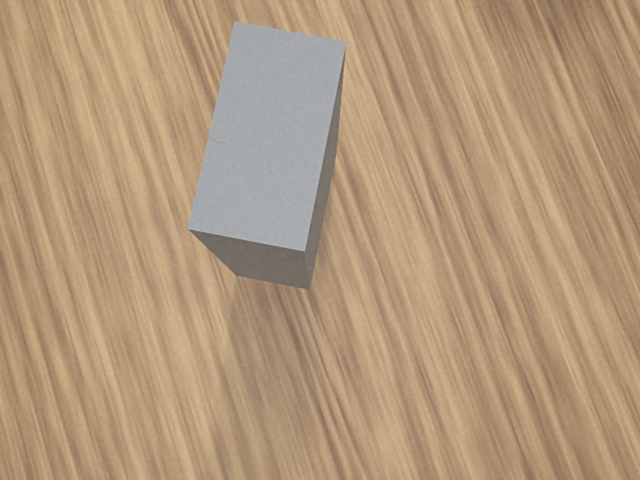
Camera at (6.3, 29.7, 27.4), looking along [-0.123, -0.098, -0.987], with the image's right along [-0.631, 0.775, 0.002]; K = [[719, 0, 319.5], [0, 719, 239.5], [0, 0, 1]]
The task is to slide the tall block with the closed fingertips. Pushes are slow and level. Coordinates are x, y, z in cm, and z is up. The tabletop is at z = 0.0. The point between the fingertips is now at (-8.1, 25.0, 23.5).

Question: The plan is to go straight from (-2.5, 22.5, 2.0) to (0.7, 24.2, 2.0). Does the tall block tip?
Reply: No.

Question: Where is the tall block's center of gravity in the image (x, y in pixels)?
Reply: (279, 182)
